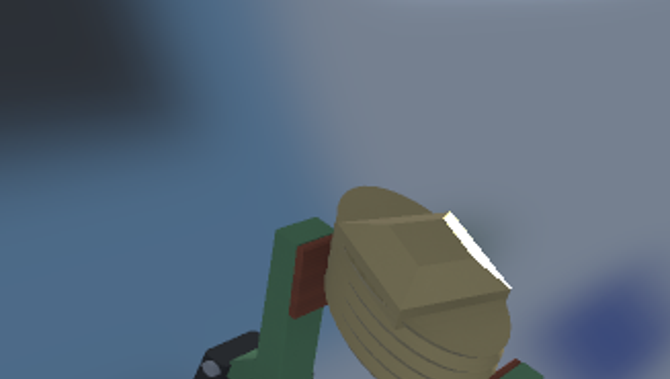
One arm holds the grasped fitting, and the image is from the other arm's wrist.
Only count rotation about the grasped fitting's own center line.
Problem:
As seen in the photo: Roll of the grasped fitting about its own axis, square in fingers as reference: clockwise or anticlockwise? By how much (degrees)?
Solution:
clockwise, 19.1 deg
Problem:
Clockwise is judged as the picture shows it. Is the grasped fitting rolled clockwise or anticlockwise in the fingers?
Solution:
clockwise
